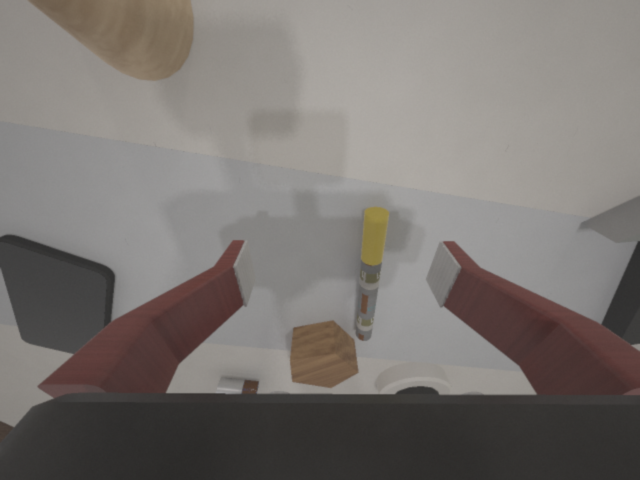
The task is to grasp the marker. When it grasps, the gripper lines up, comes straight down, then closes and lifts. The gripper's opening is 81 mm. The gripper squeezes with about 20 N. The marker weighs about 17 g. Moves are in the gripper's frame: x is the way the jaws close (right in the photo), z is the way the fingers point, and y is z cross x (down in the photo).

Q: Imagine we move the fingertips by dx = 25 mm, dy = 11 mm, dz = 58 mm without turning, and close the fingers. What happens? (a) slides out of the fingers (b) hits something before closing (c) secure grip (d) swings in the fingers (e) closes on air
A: c

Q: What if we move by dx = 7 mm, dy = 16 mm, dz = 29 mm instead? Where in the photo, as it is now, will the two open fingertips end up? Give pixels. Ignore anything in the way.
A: (280, 249) and (417, 250)

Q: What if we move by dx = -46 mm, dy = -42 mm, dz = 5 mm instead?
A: (111, 162) and (333, 163)
